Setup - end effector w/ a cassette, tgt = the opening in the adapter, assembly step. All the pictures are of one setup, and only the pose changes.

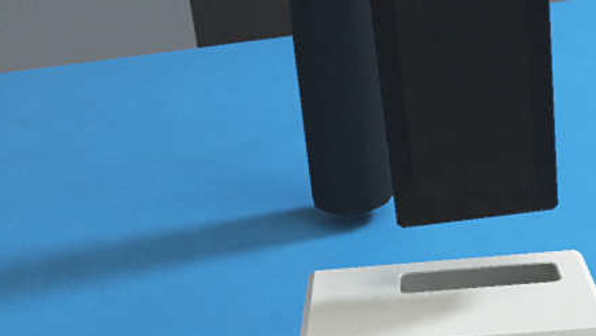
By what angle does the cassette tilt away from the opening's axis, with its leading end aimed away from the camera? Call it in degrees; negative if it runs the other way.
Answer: 0

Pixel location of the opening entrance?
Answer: (478, 277)

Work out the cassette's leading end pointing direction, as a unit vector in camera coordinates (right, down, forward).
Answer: [0.15, 0.87, 0.47]

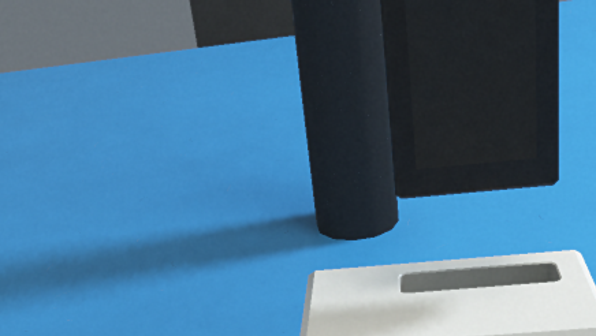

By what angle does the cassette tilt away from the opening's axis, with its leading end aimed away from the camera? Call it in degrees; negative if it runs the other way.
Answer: 0

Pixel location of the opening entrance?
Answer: (478, 277)

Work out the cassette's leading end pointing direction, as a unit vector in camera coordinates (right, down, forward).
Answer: [0.11, 0.88, 0.47]

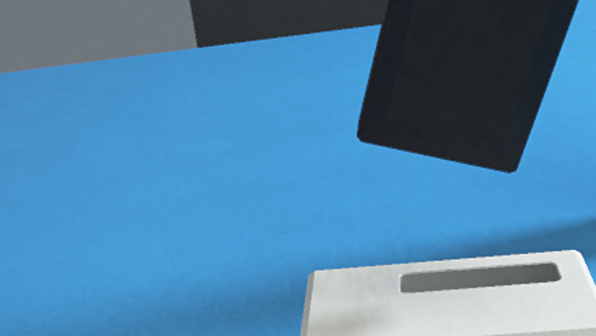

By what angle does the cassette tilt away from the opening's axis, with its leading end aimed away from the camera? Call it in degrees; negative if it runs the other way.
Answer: 12

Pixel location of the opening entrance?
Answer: (478, 277)

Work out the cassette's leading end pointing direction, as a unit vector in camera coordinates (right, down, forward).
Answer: [-0.18, 0.74, 0.65]

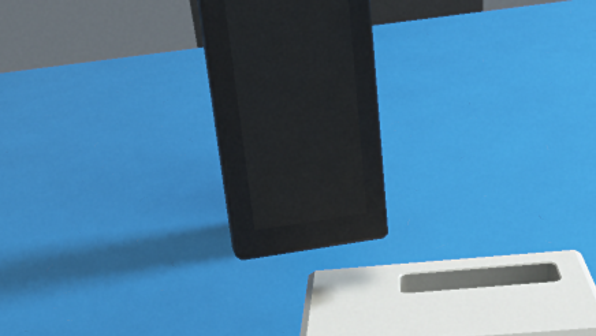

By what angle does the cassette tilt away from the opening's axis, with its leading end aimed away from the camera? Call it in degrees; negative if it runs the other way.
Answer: -5

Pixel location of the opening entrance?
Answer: (478, 277)

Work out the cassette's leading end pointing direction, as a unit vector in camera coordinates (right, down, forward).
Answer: [0.10, 0.91, 0.39]

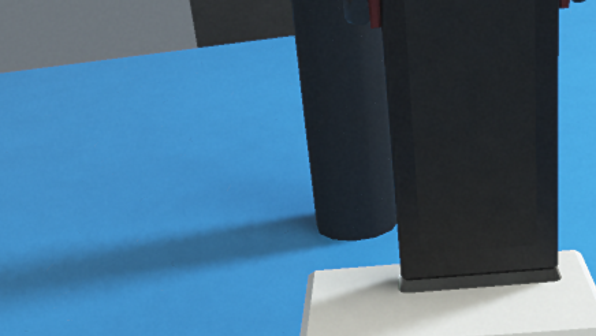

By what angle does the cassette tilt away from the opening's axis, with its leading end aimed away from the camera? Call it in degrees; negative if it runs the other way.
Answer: 0

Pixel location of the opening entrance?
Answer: (478, 277)

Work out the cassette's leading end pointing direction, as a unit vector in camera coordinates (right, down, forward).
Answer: [0.11, 0.88, 0.47]

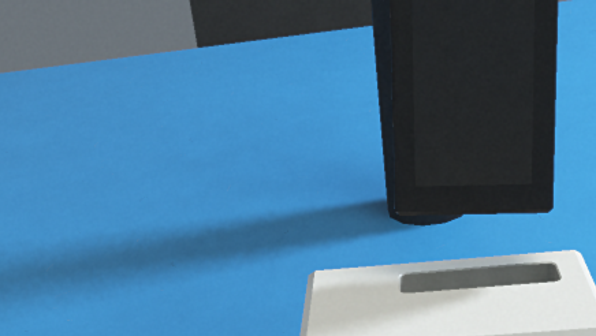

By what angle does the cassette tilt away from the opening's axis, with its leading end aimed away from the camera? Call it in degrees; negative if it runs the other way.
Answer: -10

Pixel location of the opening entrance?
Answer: (478, 277)

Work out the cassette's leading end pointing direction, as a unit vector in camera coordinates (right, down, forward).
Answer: [0.05, 0.95, 0.31]

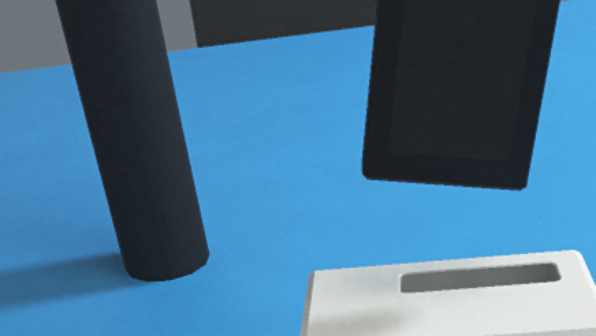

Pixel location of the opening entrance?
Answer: (478, 277)

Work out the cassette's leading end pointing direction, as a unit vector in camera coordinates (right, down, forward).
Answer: [-0.07, 0.87, 0.49]

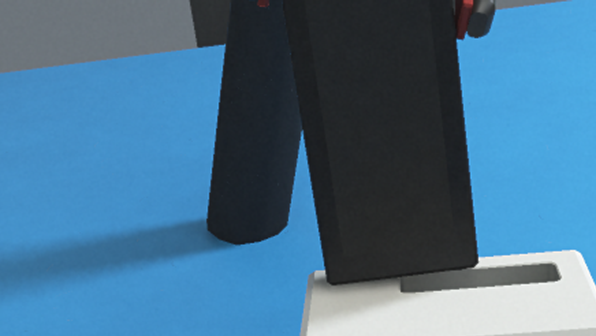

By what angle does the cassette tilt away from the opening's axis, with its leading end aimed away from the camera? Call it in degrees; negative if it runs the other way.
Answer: -5

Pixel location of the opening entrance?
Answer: (478, 277)

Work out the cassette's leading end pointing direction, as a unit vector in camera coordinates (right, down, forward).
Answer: [0.16, 0.91, 0.38]
